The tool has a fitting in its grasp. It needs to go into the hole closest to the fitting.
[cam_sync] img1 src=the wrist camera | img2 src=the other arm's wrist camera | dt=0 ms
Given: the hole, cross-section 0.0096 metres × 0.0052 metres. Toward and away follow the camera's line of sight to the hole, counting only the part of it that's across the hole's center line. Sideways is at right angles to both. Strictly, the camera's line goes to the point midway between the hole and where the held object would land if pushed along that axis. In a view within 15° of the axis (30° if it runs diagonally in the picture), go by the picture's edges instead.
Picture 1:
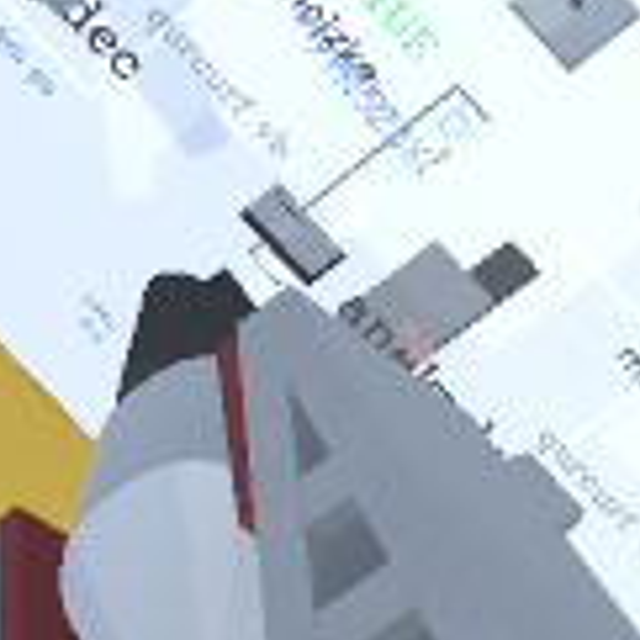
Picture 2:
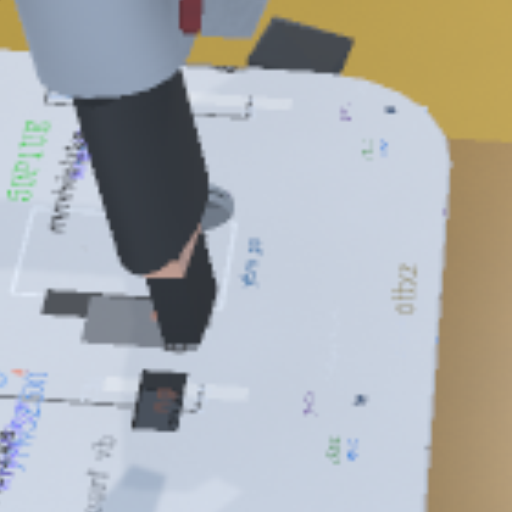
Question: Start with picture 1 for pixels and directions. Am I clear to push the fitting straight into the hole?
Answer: Not yet. Tilt the fitting's tail end 5 degrees left and 10 degrees away from the camera, pivoting on its tip. Twist it 6 degrees counterclockwise, as seen from its tail end. Shift the fitting 1.8 mm right and 3.3 mm toward the camera. Then slide it straight in.
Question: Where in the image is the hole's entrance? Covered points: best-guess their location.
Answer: [292, 235]
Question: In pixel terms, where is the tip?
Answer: [236, 316]
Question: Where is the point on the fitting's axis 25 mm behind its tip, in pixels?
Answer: [223, 420]
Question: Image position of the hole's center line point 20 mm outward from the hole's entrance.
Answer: [254, 329]
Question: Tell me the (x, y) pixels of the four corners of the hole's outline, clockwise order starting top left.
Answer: [237, 214], [278, 181], [347, 256], [306, 288]
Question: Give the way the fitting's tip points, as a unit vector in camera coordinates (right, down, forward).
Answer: [0.03, -0.19, 0.98]
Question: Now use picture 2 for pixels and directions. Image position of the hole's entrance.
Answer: [159, 400]
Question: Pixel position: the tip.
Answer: [191, 318]
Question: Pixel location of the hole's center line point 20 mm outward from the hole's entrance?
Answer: [155, 263]
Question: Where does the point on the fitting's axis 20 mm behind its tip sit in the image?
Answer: [151, 171]
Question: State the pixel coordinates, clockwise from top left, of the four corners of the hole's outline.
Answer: [142, 369], [187, 373], [177, 432], [130, 428]
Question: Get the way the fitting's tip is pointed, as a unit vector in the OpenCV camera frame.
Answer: [0.16, 0.72, 0.68]
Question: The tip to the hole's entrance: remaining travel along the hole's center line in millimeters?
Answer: 12.8 mm
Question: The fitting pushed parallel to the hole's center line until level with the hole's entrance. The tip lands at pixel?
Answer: [192, 404]
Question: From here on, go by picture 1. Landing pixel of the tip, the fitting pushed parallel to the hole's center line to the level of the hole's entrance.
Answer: [262, 257]
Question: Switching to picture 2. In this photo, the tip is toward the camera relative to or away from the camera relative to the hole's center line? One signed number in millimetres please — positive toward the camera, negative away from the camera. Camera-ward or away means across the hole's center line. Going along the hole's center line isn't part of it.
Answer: +0.7
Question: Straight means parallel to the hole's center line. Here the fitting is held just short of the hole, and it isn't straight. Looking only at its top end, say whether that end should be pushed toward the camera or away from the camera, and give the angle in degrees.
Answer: Toward the camera, 2°
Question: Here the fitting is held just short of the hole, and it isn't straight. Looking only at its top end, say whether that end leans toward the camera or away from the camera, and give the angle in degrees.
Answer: Away from the camera, 2°
